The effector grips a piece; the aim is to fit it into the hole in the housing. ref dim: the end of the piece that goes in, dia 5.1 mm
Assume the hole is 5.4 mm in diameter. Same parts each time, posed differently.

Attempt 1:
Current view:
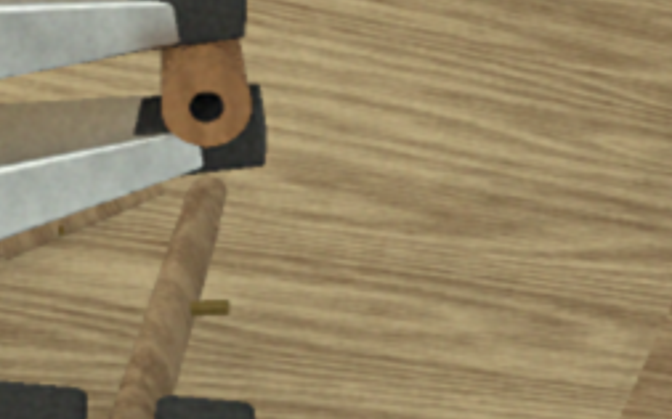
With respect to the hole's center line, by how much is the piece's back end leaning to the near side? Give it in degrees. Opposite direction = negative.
2
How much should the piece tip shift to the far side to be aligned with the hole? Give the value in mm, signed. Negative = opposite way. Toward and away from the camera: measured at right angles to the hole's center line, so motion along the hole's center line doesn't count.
-4.6

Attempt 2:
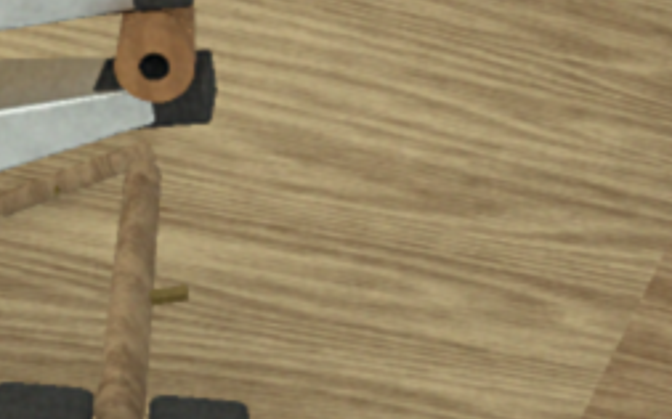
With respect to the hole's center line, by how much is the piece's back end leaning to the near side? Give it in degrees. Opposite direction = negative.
0
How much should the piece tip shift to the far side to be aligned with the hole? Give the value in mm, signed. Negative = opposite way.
1.3

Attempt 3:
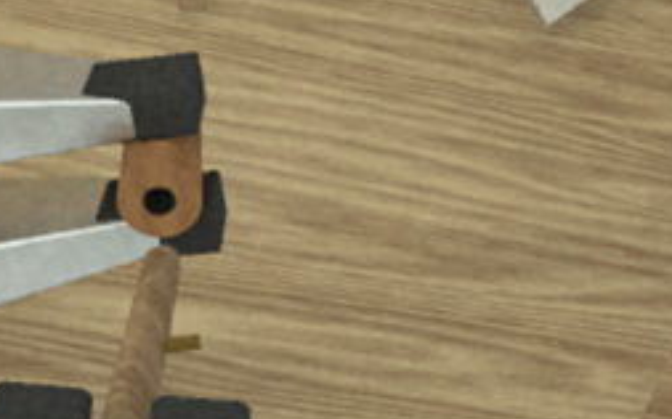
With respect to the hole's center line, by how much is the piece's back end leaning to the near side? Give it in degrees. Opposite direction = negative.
13
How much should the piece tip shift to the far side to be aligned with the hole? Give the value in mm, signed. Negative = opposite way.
1.4

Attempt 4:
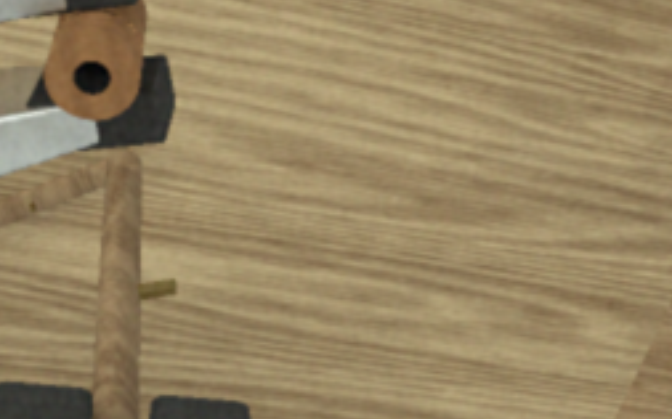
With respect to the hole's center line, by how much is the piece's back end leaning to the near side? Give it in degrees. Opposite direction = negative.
-1
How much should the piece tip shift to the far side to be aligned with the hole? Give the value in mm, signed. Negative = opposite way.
-8.4

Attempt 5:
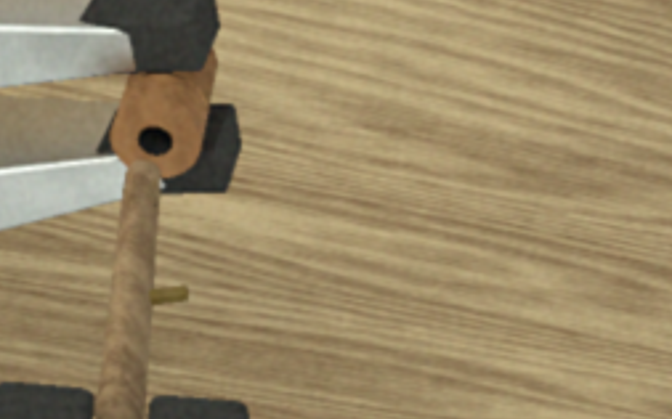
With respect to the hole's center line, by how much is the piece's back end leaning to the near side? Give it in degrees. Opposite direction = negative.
7
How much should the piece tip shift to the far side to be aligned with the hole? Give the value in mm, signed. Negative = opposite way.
1.9
